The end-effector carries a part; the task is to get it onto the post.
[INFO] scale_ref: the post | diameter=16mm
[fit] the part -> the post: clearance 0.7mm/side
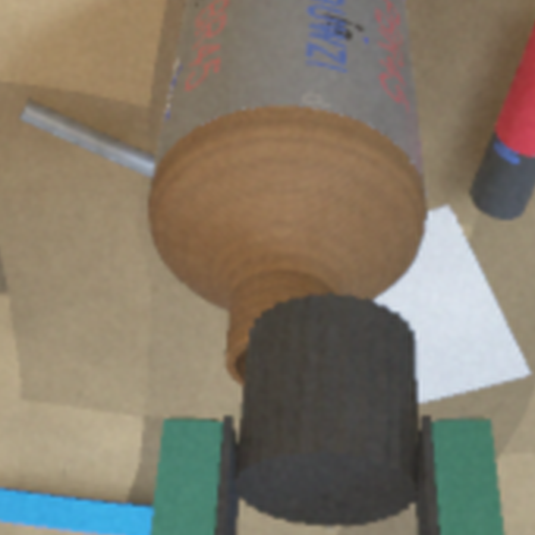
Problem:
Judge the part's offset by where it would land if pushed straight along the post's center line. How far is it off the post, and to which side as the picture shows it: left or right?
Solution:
6.8 mm to the right

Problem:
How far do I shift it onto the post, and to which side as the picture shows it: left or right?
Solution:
6.8 mm to the left

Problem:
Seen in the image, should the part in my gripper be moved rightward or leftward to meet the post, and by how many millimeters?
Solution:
Leftward, 6.8 mm

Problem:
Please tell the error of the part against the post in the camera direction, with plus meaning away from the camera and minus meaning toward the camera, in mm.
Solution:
-10.5 mm

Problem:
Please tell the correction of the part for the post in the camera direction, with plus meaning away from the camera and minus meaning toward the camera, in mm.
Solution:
+10.5 mm

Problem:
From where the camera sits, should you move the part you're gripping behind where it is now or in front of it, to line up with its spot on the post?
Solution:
Behind

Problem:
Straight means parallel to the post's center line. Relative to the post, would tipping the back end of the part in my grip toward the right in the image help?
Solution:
Yes

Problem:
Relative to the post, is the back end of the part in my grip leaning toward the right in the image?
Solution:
No

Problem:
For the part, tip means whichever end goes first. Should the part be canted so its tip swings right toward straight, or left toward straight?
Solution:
Left

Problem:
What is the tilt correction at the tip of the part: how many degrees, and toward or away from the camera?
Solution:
3.8° away from the camera
